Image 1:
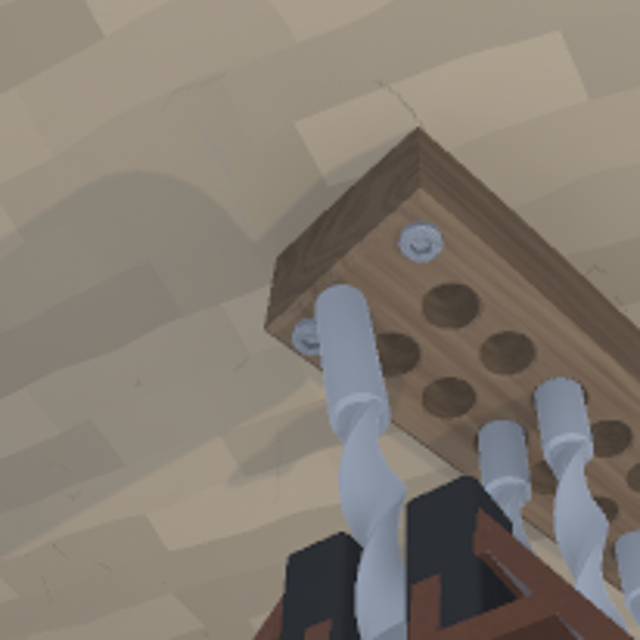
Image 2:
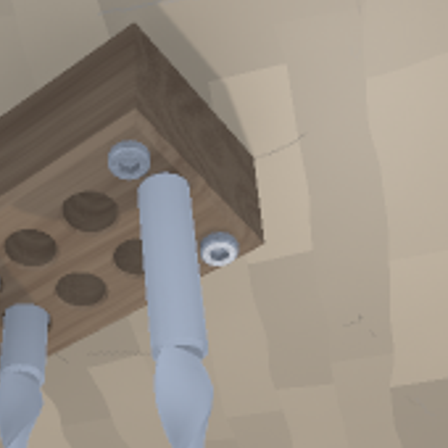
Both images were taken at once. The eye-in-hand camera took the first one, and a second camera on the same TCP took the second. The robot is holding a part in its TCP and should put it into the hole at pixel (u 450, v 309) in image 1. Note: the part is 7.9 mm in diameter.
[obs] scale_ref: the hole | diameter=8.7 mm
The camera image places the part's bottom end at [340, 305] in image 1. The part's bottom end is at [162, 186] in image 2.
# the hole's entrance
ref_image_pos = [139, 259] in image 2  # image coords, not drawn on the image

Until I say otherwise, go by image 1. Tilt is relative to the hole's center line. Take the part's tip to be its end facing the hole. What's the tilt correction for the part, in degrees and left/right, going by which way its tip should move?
7° right

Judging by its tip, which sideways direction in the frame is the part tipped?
Left

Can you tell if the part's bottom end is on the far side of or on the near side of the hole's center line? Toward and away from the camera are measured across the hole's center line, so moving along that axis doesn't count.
near side

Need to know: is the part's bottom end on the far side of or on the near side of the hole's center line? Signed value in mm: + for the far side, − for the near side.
-1.1

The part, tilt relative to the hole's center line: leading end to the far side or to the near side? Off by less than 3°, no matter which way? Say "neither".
far side

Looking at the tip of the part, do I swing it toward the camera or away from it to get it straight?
Toward
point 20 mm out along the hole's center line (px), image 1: [456, 390]
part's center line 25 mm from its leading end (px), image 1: [356, 398]
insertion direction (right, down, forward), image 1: [0.01, -0.73, 0.69]
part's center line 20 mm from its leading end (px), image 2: [174, 294]
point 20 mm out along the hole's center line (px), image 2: [140, 352]
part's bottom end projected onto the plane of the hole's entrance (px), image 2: [162, 183]
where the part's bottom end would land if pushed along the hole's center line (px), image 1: [340, 302]
